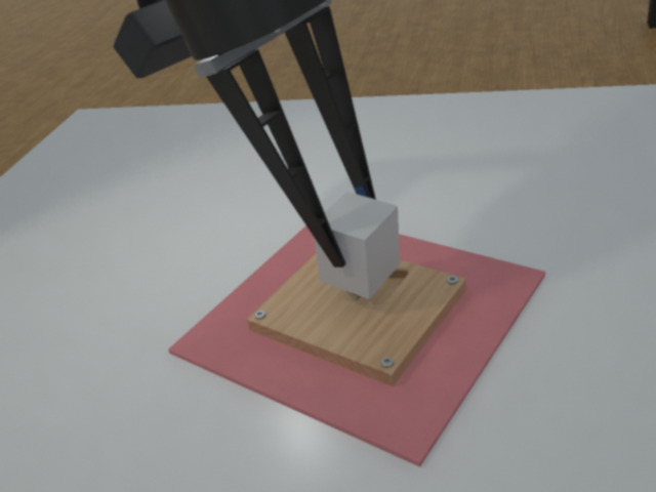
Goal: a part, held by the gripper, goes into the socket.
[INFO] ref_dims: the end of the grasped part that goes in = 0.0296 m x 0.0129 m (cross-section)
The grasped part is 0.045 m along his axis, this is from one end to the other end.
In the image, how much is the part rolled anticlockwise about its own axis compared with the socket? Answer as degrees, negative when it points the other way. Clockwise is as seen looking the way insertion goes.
1
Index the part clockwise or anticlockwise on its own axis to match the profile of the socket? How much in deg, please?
Clockwise, 1 deg
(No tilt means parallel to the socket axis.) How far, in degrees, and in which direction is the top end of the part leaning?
3° to the right
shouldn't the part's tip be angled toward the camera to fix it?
yes
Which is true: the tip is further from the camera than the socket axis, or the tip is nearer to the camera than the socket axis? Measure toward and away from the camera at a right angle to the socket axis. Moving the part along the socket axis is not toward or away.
Nearer
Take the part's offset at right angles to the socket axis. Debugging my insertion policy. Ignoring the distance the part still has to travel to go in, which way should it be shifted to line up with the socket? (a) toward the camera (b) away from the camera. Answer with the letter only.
b
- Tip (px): (361, 282)
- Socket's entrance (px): (382, 283)
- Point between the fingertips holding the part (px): (359, 245)
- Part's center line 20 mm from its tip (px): (358, 253)
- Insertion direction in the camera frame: [0.15, 0.81, 0.57]
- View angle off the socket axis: 52 deg
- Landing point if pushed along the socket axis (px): (362, 293)
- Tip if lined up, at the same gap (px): (381, 272)
